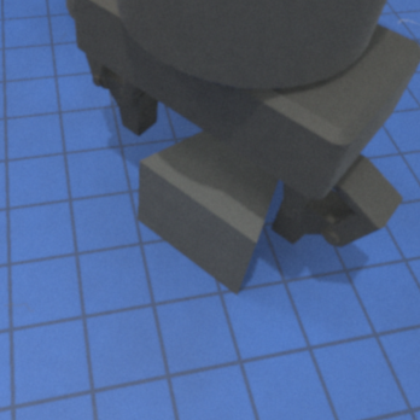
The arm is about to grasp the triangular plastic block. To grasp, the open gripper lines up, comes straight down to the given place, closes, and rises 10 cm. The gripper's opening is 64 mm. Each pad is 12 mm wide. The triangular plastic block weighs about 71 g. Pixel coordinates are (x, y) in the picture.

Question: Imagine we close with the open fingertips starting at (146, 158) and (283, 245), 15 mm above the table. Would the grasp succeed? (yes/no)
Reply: yes
